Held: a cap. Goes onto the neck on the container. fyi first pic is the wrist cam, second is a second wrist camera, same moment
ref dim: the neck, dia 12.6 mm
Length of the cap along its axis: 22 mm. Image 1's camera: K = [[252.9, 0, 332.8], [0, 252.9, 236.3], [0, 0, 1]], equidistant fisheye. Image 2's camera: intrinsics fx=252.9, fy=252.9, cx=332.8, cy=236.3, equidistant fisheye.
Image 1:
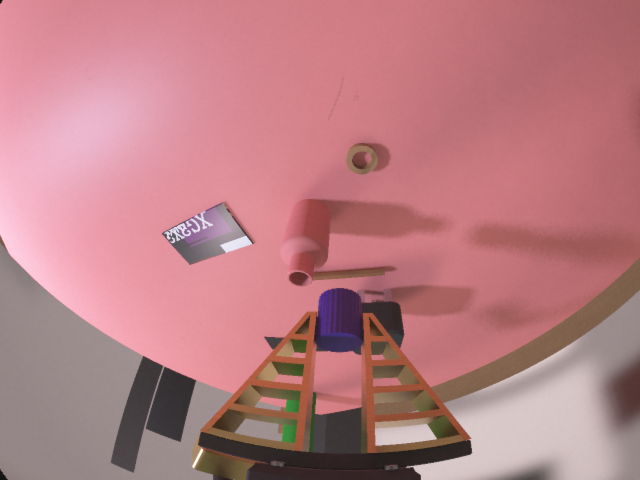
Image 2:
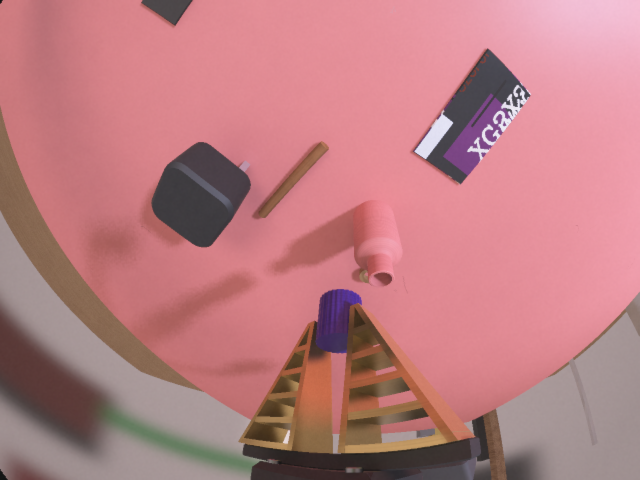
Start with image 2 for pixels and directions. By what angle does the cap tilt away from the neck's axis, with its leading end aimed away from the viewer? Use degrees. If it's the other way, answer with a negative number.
0

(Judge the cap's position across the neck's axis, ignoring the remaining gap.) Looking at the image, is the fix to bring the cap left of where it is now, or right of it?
The fix is to bring it right.

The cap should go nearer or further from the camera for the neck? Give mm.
Nearer, 5.9 mm.

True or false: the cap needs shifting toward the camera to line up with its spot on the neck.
True
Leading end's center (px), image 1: (340, 300)
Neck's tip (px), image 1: (299, 279)
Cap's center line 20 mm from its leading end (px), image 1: (339, 338)
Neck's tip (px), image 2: (381, 279)
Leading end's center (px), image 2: (340, 301)
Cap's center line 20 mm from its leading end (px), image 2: (339, 339)
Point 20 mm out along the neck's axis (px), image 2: (385, 315)
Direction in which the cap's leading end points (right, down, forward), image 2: [0.04, -0.64, 0.77]
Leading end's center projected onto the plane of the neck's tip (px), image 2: (341, 289)
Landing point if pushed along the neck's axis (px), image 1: (340, 288)
